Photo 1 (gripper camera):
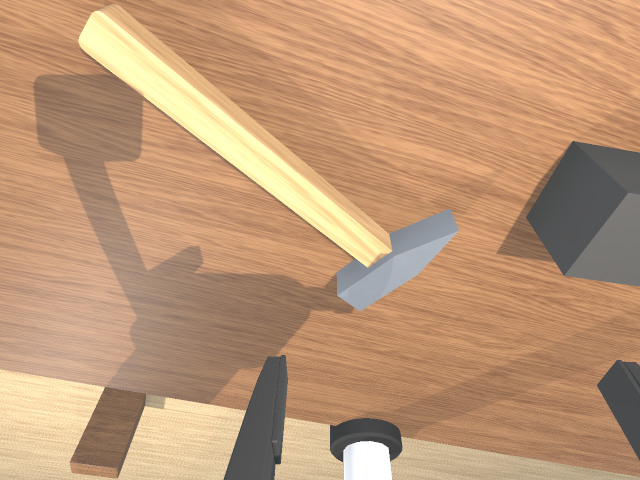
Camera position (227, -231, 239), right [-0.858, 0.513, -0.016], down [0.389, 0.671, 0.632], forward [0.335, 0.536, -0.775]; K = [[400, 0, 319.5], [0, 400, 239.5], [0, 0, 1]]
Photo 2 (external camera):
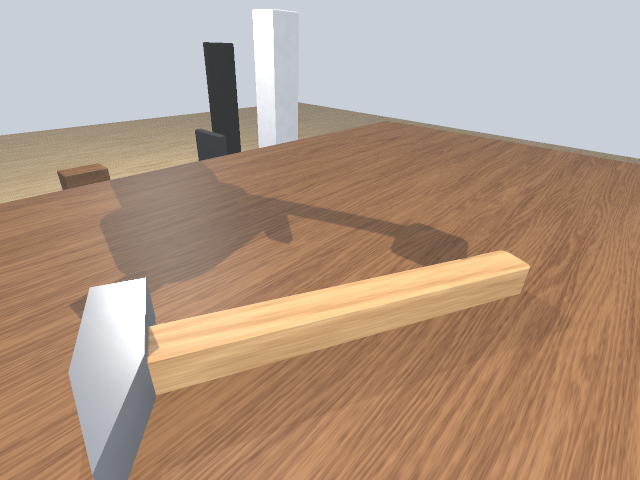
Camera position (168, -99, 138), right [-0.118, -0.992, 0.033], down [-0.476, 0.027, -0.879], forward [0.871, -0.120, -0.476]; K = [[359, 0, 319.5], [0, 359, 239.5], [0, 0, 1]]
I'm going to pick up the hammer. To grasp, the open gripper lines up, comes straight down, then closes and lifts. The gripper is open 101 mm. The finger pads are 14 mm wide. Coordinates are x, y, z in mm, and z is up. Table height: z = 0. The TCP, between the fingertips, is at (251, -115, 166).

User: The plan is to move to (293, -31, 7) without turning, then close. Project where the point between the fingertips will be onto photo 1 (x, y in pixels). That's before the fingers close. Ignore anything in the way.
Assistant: (384, 257)

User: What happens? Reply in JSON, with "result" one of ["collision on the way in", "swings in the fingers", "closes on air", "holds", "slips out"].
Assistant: {"result": "holds"}

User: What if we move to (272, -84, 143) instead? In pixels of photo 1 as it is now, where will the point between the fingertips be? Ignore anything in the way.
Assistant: (410, 372)

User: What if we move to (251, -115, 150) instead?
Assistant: (435, 330)
